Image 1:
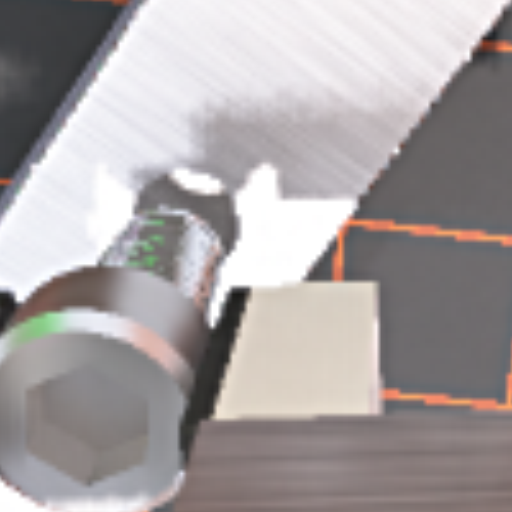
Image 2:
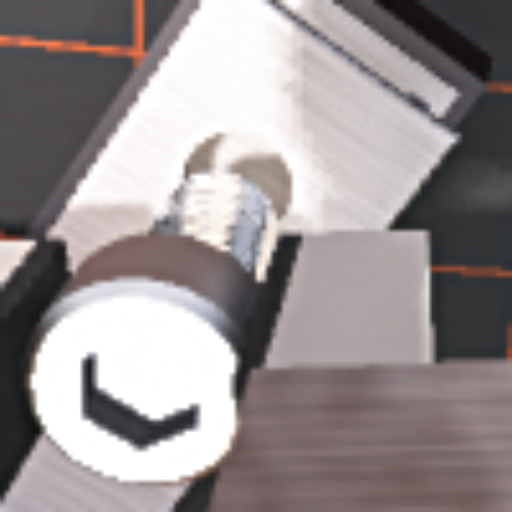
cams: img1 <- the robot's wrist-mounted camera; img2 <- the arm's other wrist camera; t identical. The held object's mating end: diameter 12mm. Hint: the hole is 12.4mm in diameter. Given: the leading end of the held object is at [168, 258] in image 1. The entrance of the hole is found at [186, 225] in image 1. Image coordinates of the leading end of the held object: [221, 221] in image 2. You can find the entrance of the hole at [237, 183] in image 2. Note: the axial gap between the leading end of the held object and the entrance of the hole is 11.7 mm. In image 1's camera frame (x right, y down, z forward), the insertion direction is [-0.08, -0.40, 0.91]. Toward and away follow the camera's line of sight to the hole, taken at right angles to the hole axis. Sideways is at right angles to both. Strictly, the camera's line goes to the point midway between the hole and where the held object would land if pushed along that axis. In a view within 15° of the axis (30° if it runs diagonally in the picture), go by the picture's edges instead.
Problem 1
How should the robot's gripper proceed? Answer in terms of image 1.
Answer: It's lined up and straight, so guide it straight in.
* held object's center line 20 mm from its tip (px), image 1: [132, 332]
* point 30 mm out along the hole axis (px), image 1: [136, 324]
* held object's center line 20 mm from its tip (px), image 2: [185, 297]
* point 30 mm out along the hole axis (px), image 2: [189, 290]
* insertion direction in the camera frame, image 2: [-0.08, -0.42, 0.91]
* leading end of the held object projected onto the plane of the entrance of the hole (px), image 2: [238, 184]
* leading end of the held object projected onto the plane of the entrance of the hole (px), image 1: [186, 224]
